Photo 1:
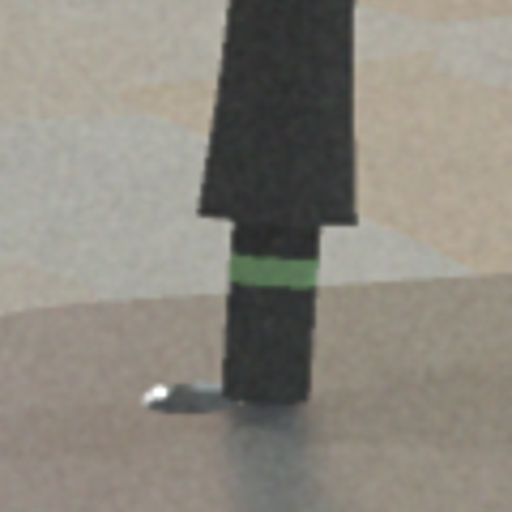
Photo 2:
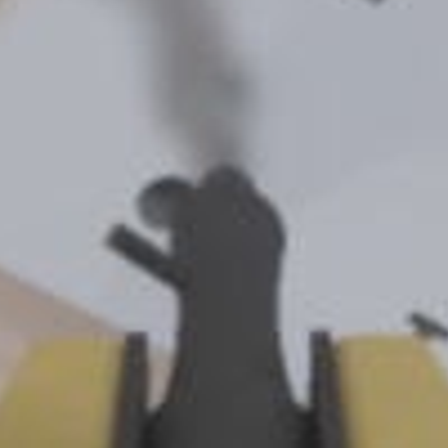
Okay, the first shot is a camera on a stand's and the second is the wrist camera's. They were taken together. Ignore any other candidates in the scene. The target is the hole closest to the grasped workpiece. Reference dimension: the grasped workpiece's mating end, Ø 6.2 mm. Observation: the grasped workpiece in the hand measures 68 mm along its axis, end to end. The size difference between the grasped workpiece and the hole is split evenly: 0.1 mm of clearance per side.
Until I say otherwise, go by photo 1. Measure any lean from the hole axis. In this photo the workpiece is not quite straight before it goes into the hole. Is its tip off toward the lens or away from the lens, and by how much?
Toward the lens, 12°
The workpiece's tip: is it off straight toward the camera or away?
Toward, by 12°.
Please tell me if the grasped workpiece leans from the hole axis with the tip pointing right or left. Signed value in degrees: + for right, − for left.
-6
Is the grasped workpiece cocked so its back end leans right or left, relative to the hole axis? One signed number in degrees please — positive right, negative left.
6
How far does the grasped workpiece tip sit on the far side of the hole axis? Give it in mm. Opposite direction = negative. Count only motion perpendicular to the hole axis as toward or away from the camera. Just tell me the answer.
-3.4
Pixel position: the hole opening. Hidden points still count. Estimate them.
(194, 398)
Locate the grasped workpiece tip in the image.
(265, 399)
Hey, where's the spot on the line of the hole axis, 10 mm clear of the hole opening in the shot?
(187, 261)
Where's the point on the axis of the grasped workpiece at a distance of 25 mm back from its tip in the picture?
(289, 39)
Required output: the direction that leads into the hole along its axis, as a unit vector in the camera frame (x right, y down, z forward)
[0.00, 0.96, 0.26]
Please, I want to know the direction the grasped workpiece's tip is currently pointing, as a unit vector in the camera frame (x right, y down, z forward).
[-0.07, 1.00, 0.04]
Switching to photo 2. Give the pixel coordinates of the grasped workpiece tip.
(226, 194)
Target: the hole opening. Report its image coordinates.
(169, 205)
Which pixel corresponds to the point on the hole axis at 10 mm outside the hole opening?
(176, 261)
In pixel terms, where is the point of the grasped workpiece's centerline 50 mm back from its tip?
(229, 434)
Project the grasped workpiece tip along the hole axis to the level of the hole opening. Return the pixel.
(226, 190)
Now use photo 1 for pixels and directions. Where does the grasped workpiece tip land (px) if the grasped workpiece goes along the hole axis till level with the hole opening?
(265, 410)
